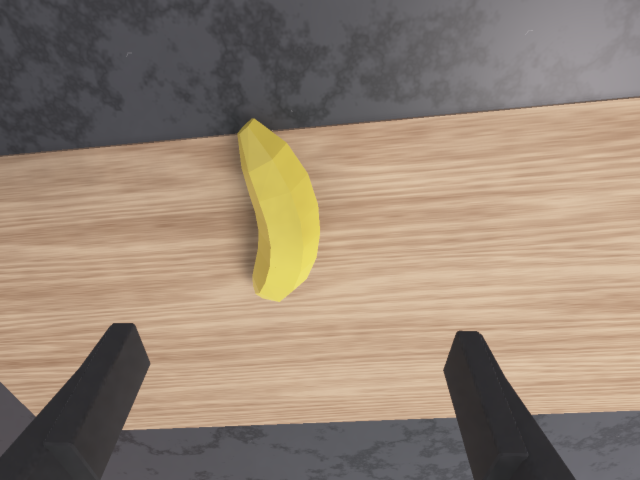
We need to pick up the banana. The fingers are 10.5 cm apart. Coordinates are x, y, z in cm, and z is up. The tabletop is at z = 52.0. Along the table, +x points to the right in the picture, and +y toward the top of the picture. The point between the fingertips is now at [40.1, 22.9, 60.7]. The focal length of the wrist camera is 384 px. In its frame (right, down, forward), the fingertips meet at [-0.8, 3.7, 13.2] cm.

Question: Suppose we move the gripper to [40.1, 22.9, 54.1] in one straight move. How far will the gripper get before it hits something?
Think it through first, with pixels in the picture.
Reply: Path of the gripper's tip: [296, 347] to [305, 236]
Height above the table: 8.7 cm to 2.1 cm
Nothing is in the way.
Answer: All the way
